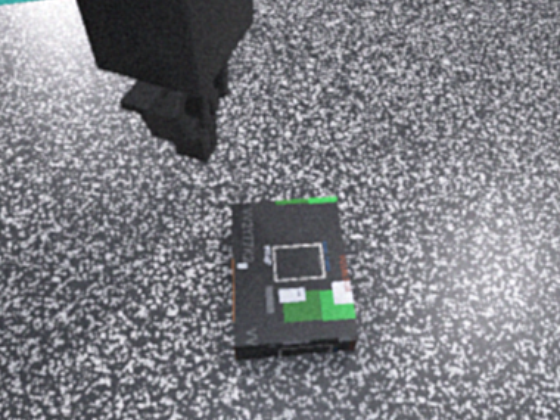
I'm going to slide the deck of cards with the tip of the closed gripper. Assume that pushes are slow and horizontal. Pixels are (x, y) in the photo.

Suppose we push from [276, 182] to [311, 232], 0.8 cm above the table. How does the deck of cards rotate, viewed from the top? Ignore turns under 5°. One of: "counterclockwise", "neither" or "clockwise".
clockwise
